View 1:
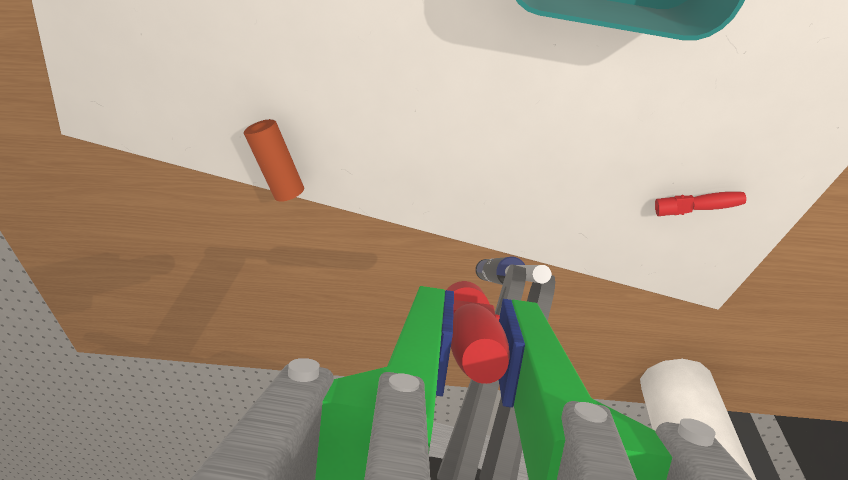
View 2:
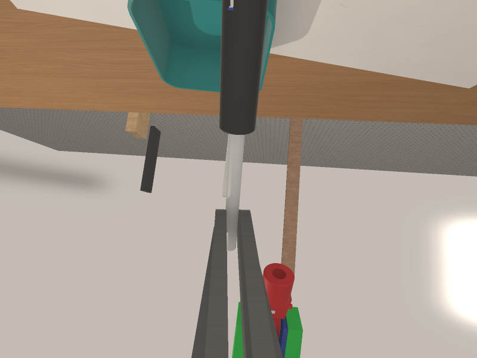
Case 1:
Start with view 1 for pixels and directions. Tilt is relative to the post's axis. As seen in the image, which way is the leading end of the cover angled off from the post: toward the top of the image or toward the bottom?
top

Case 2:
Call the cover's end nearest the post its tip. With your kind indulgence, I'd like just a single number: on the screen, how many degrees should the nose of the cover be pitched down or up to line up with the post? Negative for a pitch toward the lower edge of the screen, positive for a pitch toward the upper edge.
-6.9°

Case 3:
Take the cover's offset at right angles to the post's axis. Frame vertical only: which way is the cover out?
Toward the bottom

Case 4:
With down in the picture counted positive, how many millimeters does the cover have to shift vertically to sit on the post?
-9.0 mm

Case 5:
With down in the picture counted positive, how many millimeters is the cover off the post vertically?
9.0 mm

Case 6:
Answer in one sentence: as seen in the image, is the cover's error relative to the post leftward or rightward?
Its error is leftward.
